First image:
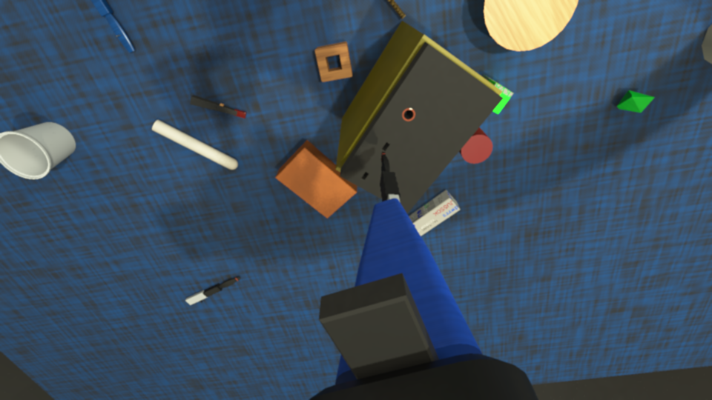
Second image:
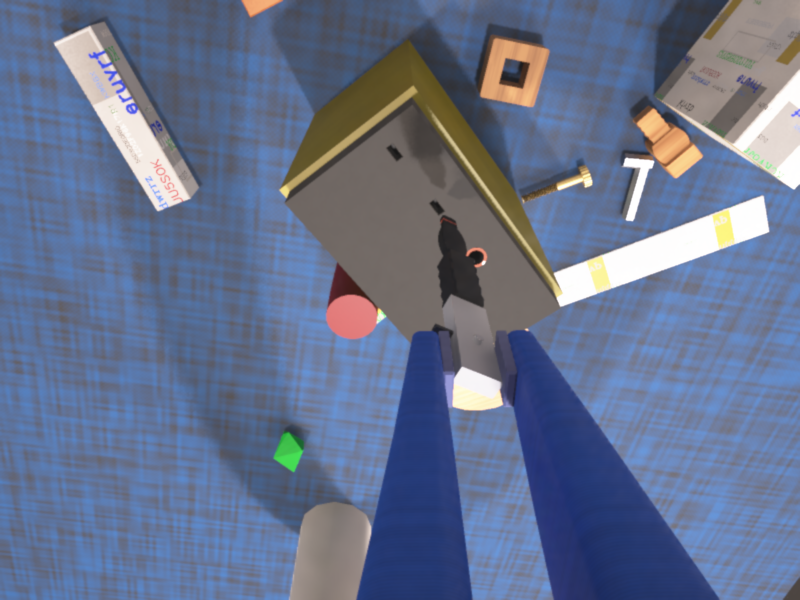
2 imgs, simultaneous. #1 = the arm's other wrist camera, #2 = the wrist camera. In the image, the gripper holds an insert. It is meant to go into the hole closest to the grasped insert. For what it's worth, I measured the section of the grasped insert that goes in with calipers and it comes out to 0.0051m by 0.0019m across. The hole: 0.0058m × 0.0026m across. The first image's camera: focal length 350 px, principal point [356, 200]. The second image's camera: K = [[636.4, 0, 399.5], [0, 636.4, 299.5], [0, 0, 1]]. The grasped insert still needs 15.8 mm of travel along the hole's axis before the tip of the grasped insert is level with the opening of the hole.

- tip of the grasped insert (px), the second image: [447, 218]
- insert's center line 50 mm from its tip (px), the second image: [460, 290]
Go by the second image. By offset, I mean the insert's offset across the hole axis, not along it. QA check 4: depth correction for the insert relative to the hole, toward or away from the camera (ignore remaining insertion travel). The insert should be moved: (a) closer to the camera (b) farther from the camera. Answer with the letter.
b
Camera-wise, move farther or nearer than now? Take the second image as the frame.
Farther
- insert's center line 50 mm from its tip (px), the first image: [390, 194]
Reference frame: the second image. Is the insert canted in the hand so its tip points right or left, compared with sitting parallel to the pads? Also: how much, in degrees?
0°
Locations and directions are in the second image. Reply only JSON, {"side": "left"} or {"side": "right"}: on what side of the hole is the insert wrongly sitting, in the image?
{"side": "right"}
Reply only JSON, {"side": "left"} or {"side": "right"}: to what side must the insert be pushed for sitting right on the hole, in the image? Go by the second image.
{"side": "left"}
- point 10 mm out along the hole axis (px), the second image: [438, 217]
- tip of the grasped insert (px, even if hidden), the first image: [382, 154]
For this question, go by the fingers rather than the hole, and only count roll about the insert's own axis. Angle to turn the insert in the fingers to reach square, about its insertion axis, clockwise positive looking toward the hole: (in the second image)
-26°
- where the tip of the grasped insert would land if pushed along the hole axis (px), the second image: [444, 201]
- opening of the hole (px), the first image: [385, 146]
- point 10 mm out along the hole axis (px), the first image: [386, 152]
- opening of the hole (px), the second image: [437, 207]
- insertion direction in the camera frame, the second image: [0.00, -0.49, 0.87]
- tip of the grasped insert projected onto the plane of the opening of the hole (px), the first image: [381, 144]
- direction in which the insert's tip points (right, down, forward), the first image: [-0.01, -0.51, 0.86]
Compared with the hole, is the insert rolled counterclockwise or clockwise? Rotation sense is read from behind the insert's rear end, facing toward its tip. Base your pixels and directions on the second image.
counterclockwise
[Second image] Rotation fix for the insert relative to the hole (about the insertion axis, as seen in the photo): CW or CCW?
CW
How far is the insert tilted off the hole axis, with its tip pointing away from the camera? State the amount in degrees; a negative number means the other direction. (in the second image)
-1
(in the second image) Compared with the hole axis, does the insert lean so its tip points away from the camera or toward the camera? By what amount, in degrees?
toward, 1°
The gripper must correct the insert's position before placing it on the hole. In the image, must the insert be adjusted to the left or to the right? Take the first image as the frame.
To the right
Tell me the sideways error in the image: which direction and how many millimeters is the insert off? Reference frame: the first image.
Left, 3 mm
